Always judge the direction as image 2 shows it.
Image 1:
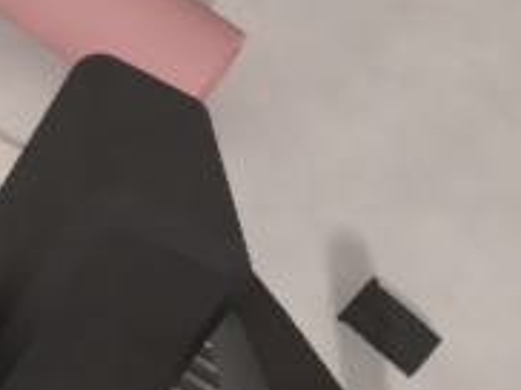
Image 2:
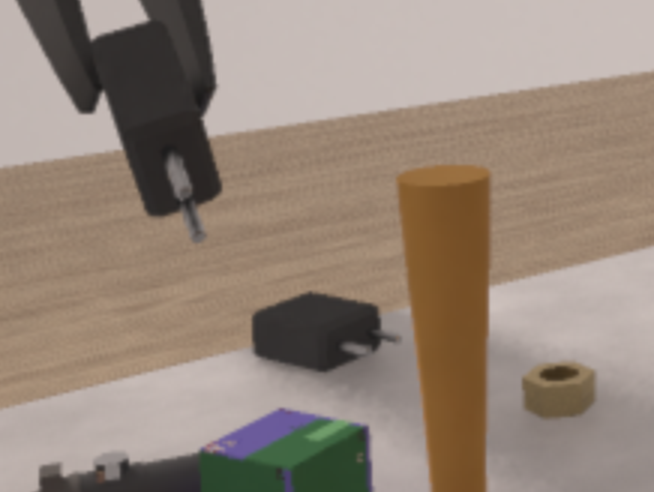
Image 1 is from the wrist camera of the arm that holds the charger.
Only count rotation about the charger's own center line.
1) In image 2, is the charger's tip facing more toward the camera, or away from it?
Toward
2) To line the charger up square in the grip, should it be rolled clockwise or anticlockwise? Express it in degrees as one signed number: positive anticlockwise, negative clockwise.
-28
